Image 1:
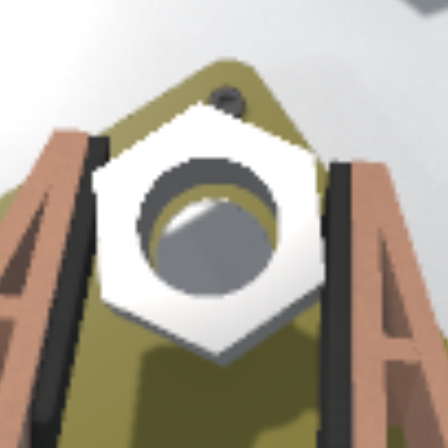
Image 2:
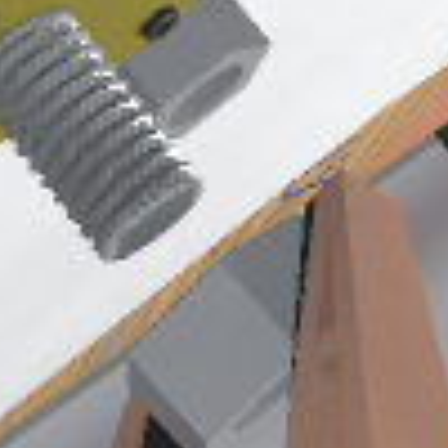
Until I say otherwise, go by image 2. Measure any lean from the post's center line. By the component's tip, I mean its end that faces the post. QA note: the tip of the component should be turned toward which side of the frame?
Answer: Right
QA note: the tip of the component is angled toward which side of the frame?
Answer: Left
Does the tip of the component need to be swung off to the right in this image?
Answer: Yes.
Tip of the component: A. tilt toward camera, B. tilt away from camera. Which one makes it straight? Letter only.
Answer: A
